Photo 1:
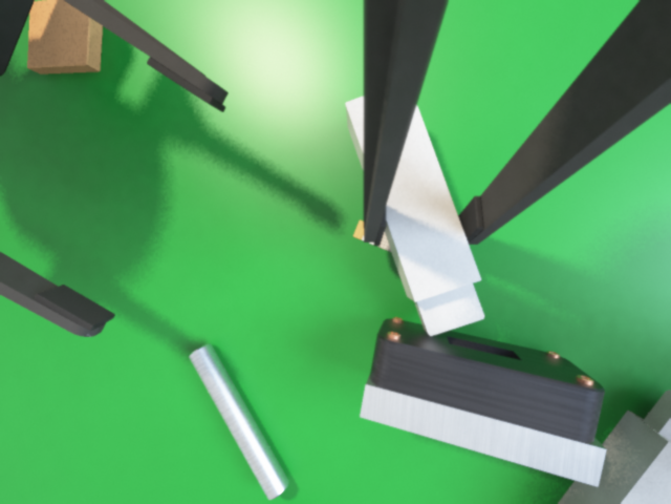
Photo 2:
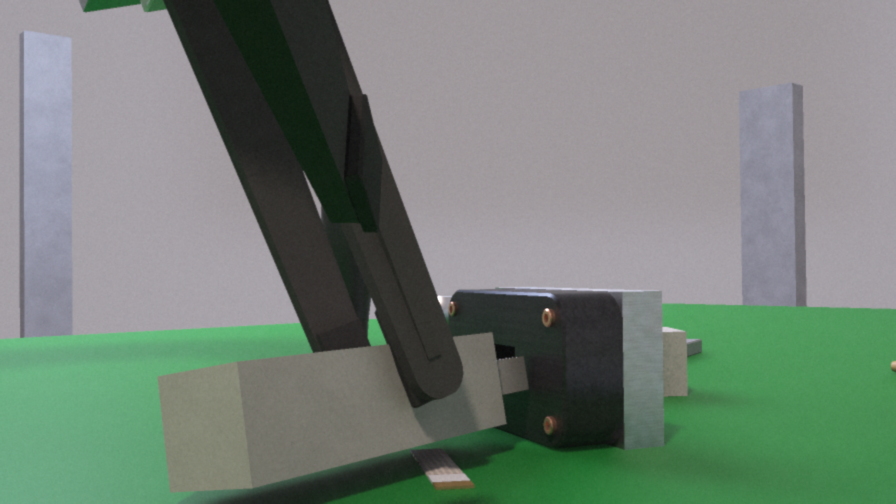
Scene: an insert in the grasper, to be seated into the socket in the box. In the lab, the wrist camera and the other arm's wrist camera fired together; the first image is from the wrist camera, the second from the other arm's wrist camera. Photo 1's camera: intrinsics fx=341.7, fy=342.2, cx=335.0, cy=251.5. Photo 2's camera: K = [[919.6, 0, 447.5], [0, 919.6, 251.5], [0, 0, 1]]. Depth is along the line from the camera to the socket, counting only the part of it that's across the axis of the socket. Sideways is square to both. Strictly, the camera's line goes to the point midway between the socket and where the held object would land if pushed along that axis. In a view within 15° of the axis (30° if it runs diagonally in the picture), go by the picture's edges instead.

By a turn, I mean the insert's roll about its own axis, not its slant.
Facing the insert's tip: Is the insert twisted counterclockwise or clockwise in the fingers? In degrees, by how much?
counterclockwise, 3°
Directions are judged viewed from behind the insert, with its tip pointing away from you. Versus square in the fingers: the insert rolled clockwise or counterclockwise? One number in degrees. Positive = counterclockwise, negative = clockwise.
-3
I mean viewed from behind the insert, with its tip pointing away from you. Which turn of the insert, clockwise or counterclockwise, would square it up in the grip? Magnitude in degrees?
counterclockwise, 3°
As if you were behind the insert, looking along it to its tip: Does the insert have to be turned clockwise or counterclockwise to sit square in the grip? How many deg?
counterclockwise, 3°
